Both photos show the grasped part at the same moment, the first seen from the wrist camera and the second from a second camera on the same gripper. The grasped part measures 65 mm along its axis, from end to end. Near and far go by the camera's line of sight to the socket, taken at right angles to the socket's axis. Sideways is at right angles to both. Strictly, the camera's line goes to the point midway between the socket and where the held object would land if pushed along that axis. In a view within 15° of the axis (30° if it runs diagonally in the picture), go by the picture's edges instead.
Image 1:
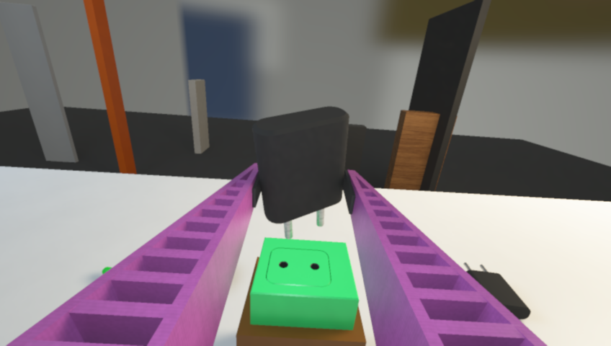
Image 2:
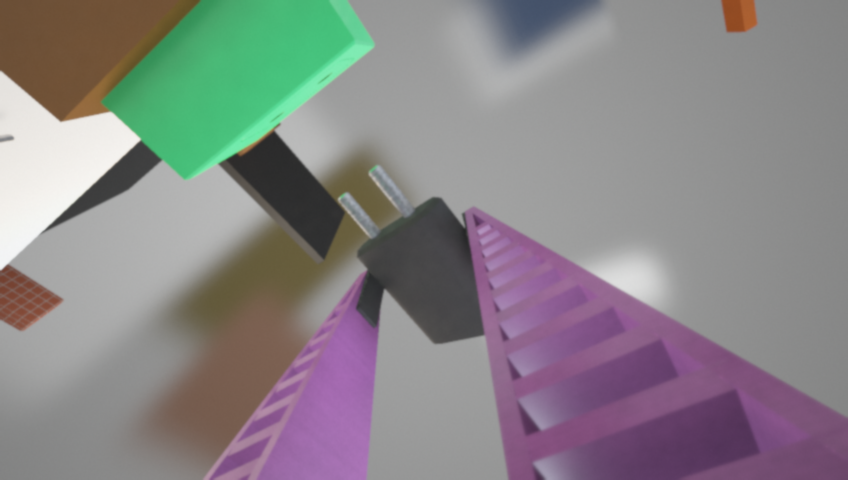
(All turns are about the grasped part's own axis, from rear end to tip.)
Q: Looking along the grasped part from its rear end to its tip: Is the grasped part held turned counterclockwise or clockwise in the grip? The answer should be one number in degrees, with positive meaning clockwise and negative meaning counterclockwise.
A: -27.7

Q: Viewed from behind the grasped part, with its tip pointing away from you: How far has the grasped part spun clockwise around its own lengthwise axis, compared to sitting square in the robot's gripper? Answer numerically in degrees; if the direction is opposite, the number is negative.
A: -27.7

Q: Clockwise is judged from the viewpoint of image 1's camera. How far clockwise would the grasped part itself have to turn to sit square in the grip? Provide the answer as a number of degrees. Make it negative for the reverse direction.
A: 27.7

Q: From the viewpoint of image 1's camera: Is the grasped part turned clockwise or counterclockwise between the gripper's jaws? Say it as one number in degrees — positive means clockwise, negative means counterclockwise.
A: -27.7
